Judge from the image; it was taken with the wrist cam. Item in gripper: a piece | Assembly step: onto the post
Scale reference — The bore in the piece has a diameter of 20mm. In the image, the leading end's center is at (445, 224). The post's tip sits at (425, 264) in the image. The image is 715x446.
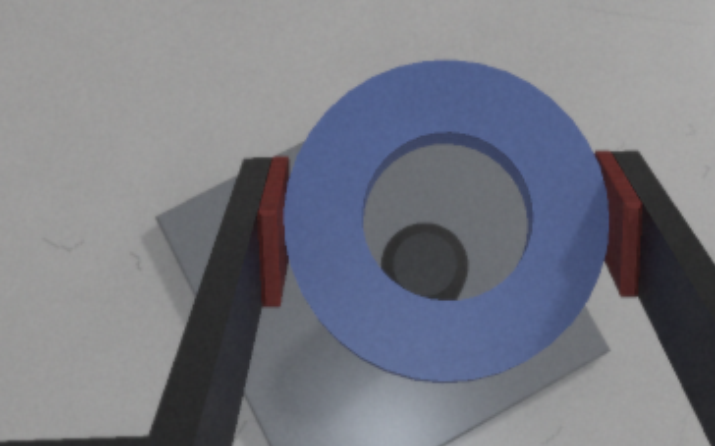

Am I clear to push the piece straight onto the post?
Yes. It's lined up and straight, so push it straight on.
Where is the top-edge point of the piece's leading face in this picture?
(446, 74)
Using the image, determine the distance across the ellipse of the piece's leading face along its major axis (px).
312
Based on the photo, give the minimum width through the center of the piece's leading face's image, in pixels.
306
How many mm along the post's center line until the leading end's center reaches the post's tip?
Unclear when looking along the axis: probably 27 to 48 mm. A look from the side would help.
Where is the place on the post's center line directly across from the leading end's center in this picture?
(435, 212)
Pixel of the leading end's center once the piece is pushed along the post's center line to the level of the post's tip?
(433, 273)
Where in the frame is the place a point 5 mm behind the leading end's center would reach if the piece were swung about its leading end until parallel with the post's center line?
(447, 216)
